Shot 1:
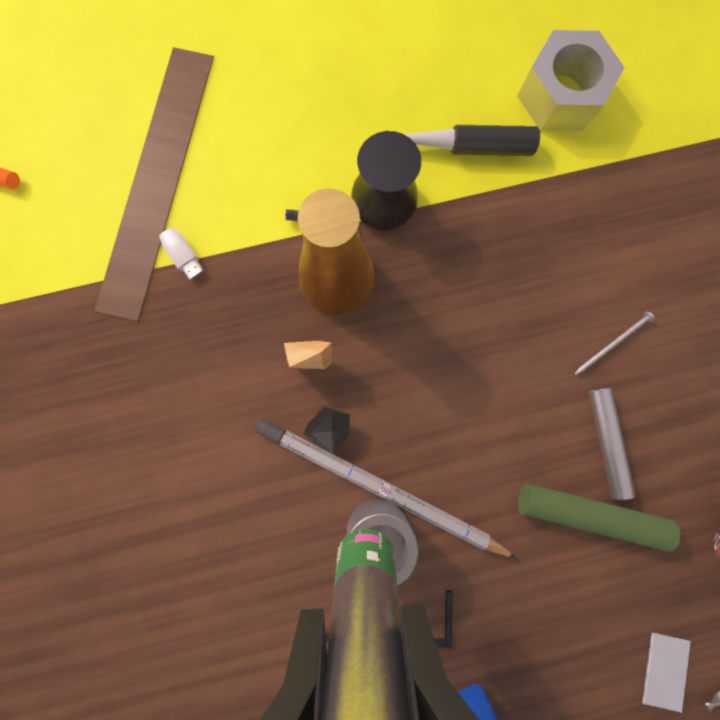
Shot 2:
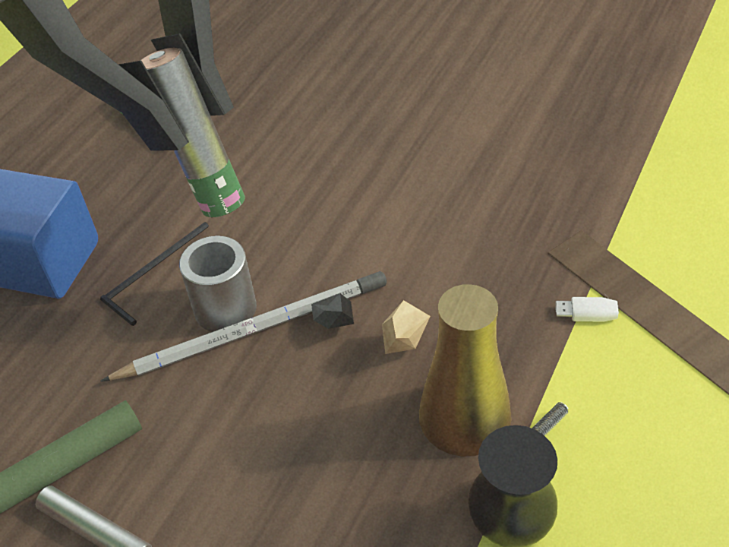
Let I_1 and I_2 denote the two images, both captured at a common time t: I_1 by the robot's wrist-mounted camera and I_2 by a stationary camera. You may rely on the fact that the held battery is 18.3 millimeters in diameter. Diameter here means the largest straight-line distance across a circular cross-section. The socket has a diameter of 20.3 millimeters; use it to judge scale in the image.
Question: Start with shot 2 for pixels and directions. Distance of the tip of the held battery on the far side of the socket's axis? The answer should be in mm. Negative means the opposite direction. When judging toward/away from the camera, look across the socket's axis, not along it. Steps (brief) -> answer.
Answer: Shot 2: leading end at (224, 205), socket at (212, 259)
Shot 1: leading end at (366, 553), socket at (381, 551)
Let g be the gap along the axis, d the offset away from shot 2's camera, and s the offset to the right in shot 2
s ≈ 10.3 mm
In shot 2 it looks 19.8 mm out along the axis: 0.7 g + 0.72 d - 0.01 s = 19.8
In shot 1 it looks -5.2 mm across the axis (right is positive): -0.71 d - 0.71 s = -5.2
Solving: g = 31.5 mm, d = -3.0 mm
Answer: -3.0
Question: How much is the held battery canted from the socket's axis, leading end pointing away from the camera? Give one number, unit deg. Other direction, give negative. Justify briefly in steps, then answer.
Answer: If it were straight, the held battery would be seen about 47° from end-on
It's seen about 64° from end-on
Its tail end leans 64 - 47 = 17° away from the camera, so its leading end points toward the camera
Answer: -17
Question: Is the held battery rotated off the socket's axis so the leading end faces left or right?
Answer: right
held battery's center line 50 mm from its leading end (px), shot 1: (365, 694)
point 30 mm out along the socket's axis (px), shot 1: (387, 578)
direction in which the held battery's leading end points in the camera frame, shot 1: [0.02, -0.21, 0.98]
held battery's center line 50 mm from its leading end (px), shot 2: (174, 94)
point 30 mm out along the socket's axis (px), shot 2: (198, 209)
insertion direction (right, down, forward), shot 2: [0.06, 0.66, 0.75]
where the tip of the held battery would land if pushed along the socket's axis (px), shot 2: (236, 258)
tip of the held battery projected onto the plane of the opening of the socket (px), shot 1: (364, 529)
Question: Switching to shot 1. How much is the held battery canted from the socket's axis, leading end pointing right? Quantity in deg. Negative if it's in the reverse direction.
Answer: 1
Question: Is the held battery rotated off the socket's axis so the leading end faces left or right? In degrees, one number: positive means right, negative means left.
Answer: 1
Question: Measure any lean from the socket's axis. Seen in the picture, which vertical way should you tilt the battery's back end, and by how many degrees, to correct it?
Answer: Up, 19°
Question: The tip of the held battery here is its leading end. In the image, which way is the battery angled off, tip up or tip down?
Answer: Tip up
